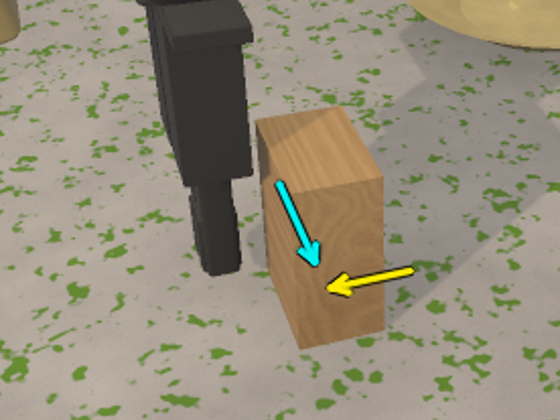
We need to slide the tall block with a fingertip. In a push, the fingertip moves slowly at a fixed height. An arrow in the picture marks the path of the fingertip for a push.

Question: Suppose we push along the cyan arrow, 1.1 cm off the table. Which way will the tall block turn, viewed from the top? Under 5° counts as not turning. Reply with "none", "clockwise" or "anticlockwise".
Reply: none
